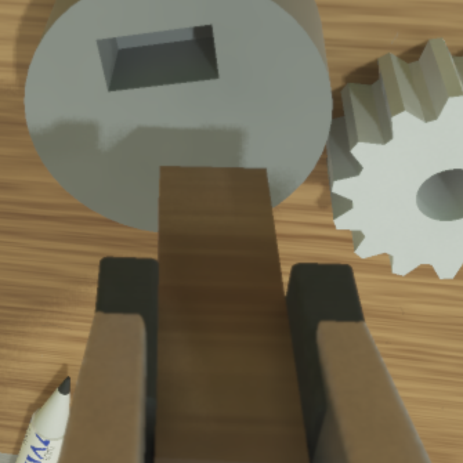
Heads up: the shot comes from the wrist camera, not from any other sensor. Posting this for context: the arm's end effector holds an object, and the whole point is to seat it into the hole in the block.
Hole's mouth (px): [157, 59]
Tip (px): [211, 185]
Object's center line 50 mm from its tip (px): [224, 411]
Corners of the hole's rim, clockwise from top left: [95, 39], [212, 24], [219, 78], [108, 91]
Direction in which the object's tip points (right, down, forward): [0.08, -0.67, 0.74]
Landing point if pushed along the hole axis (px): [214, 132]

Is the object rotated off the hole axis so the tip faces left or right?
Left

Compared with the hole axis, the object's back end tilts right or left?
Right

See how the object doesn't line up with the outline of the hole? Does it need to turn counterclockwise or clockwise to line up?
counterclockwise

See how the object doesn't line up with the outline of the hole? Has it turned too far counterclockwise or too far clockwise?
clockwise

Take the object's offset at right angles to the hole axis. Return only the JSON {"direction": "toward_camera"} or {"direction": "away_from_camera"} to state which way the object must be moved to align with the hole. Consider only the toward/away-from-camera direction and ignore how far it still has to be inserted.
{"direction": "toward_camera"}

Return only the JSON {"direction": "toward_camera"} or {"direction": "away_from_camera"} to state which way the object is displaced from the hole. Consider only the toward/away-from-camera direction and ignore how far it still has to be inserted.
{"direction": "away_from_camera"}

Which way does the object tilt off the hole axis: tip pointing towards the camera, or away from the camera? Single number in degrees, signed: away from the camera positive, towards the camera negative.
0
